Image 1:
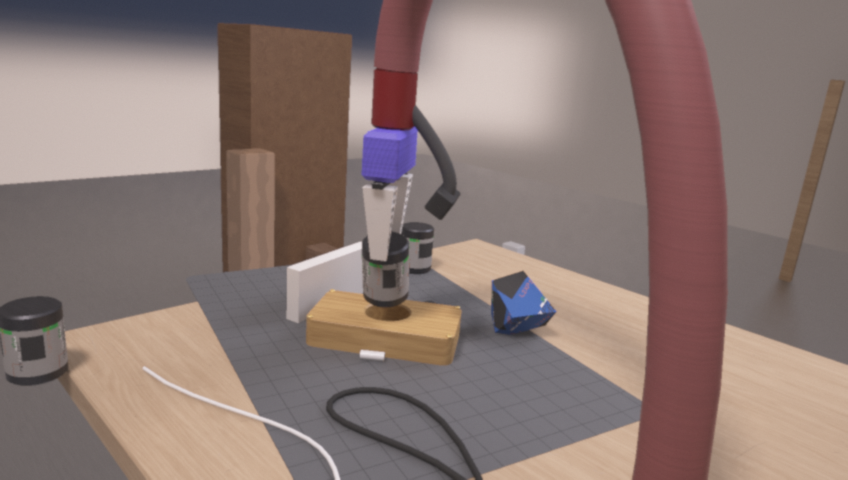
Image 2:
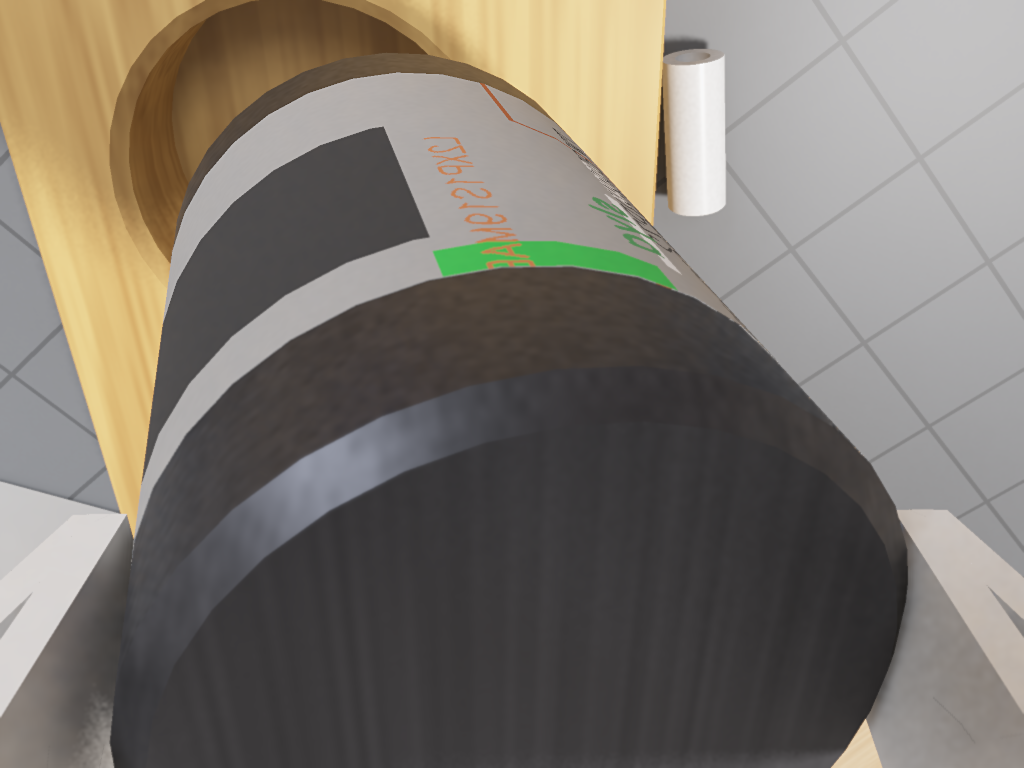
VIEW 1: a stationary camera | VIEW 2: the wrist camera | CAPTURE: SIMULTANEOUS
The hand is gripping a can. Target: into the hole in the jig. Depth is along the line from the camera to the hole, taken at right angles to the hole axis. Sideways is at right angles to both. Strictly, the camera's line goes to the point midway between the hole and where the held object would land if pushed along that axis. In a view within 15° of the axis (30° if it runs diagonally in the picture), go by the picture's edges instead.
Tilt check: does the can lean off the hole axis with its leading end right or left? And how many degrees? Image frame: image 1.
right, 3.5°

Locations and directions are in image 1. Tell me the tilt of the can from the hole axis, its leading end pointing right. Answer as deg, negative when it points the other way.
+3.5

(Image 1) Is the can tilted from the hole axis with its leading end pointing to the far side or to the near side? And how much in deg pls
far side, 13.0°

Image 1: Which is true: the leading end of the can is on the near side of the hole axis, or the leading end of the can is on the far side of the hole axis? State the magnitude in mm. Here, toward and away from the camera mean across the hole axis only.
near side, 14.6 mm

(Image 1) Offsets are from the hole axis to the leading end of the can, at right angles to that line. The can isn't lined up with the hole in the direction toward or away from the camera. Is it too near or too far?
Too near

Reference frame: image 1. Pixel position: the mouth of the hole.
[387, 311]

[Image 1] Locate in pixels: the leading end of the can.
[385, 295]

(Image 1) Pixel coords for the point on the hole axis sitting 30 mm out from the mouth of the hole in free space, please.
[389, 286]

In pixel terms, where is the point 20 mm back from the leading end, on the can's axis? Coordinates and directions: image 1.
[385, 280]

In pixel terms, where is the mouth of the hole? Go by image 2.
[308, 191]

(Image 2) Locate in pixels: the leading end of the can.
[396, 264]

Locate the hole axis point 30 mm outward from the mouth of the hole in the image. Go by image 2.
[262, 284]

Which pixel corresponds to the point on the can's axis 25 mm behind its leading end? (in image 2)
[431, 371]

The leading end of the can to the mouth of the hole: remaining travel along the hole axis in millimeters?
25.2 mm

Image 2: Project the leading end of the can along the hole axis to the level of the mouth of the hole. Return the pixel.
[413, 189]

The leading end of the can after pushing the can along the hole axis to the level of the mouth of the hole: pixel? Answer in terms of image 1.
[384, 316]
